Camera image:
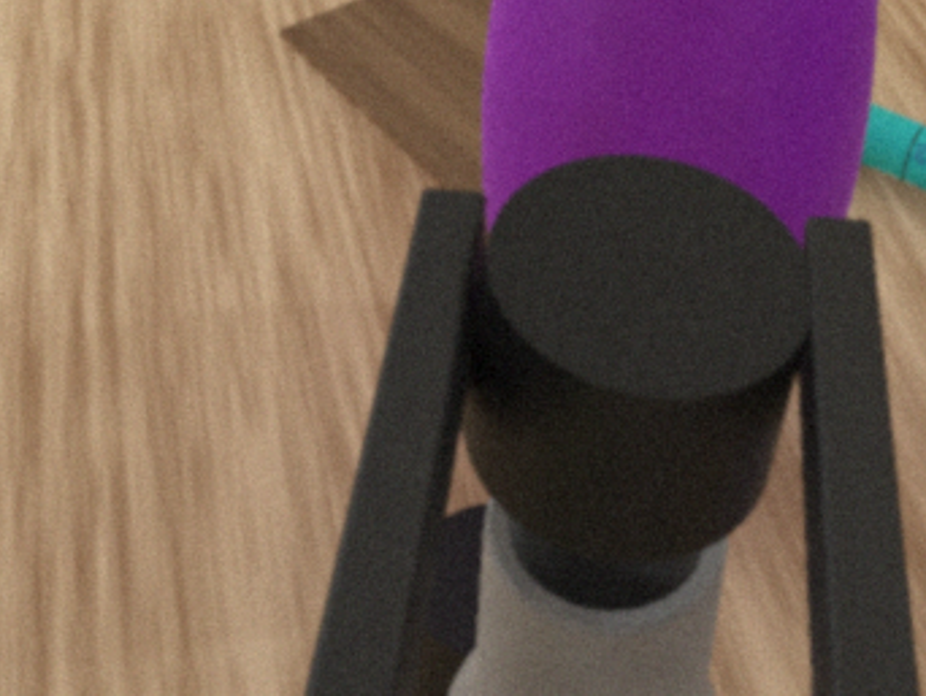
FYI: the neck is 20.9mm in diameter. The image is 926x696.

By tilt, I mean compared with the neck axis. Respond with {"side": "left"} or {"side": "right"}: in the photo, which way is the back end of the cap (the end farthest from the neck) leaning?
{"side": "right"}
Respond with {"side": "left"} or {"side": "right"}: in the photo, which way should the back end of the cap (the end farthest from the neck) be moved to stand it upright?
{"side": "left"}
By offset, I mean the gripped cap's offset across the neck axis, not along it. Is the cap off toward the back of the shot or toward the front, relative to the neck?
Toward the front
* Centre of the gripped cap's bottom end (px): (617, 428)
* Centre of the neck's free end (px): (607, 521)
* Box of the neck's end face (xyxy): [490, 428, 724, 627]
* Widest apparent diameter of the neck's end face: 234 px
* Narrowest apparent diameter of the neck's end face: 198 px
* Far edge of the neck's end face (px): (617, 428)
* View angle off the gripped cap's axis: 42°
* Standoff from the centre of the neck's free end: 12.6 mm
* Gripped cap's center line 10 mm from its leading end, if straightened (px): (627, 337)
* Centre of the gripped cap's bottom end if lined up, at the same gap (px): (619, 415)
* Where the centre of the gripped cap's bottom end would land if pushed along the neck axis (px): (605, 535)
